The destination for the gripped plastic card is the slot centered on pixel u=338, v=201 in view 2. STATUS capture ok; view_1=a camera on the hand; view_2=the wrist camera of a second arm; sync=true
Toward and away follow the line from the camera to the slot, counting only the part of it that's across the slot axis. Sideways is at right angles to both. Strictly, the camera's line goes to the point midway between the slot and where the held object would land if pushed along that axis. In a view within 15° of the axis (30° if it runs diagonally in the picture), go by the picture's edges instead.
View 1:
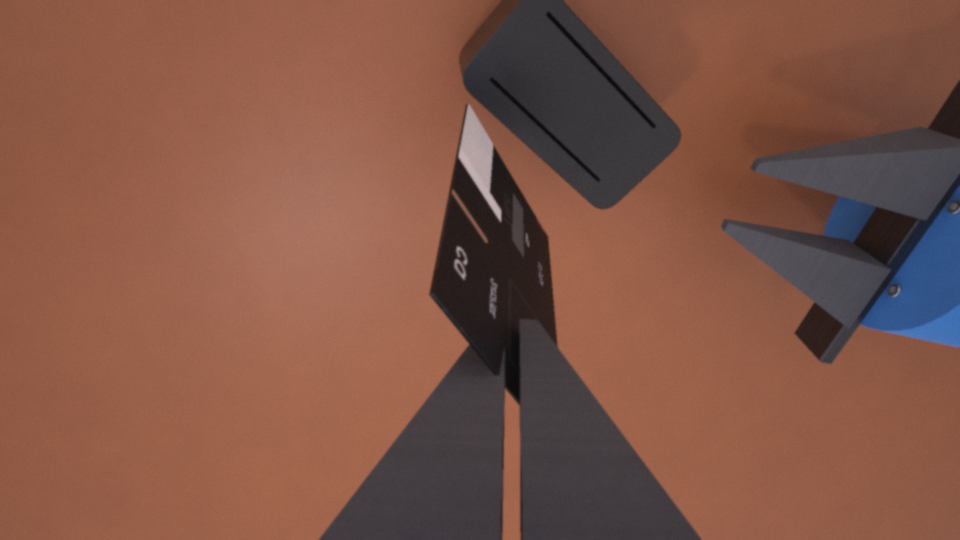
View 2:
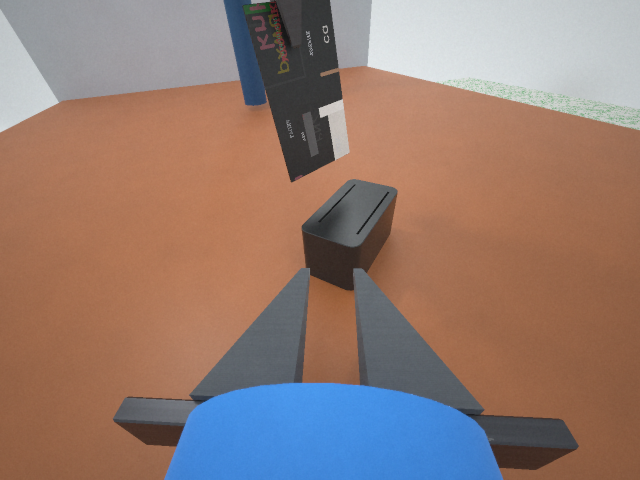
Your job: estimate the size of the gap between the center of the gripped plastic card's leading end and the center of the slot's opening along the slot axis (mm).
20 mm

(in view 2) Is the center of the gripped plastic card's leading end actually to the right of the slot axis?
No

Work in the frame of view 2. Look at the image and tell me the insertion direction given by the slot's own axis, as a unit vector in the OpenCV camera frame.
[0.06, 0.76, 0.65]

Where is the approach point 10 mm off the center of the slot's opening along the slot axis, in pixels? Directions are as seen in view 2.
[339, 188]

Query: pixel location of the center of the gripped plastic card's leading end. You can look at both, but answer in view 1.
[510, 175]

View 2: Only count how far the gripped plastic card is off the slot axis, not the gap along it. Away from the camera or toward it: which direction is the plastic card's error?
Away from the camera.

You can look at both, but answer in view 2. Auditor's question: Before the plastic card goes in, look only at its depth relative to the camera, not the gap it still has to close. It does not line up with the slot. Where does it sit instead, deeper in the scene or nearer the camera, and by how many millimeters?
Deeper in the scene, 13 mm

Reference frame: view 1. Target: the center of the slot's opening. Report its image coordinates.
[548, 132]

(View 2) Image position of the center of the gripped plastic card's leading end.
[322, 166]

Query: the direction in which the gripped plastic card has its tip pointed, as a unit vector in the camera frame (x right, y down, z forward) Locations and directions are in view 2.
[0.21, 0.80, 0.57]

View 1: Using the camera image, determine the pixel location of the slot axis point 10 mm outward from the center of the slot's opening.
[553, 141]

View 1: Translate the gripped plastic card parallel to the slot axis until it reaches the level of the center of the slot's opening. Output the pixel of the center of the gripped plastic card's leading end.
[503, 155]

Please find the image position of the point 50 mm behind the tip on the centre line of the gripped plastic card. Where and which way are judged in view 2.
[305, 82]

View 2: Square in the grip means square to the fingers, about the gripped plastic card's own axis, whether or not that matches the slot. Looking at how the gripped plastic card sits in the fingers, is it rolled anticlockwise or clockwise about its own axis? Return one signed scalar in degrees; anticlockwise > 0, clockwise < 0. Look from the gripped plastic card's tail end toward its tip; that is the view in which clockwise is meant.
28.1

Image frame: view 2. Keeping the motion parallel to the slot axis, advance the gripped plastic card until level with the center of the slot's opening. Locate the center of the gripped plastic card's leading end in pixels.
[323, 192]

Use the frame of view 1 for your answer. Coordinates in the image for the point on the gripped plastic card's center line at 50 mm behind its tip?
[508, 272]

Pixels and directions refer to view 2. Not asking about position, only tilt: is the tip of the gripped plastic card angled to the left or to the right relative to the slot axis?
Right

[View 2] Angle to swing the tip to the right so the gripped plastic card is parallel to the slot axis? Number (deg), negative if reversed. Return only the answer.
-9.1

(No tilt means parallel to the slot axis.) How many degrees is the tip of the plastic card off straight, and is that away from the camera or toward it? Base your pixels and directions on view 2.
4.9°, toward the camera

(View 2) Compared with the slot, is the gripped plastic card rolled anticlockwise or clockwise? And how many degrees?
Clockwise, 17.6°

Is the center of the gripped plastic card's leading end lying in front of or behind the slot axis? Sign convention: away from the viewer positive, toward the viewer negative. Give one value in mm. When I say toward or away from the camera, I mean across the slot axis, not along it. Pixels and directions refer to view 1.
0
